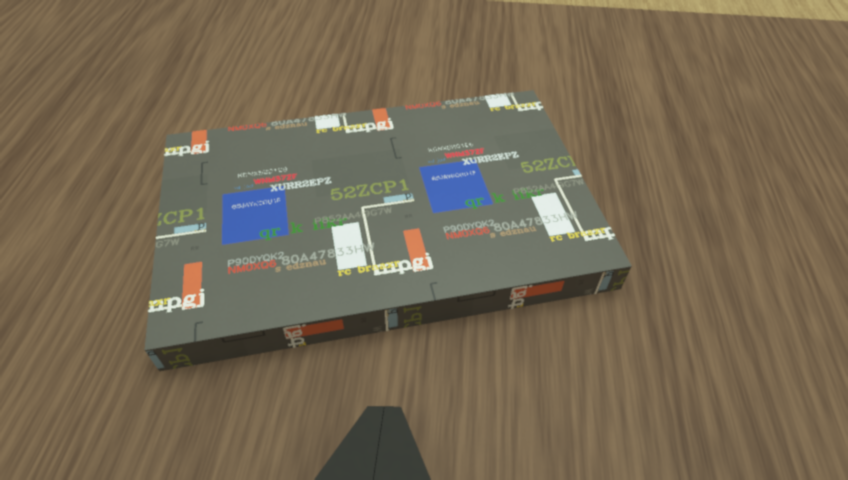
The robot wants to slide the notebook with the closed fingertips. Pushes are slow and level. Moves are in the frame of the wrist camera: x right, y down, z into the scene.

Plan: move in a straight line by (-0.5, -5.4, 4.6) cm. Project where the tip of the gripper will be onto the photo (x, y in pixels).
(377, 224)

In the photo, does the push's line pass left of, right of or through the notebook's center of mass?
Through it

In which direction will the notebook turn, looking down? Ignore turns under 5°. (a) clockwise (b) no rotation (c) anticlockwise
b
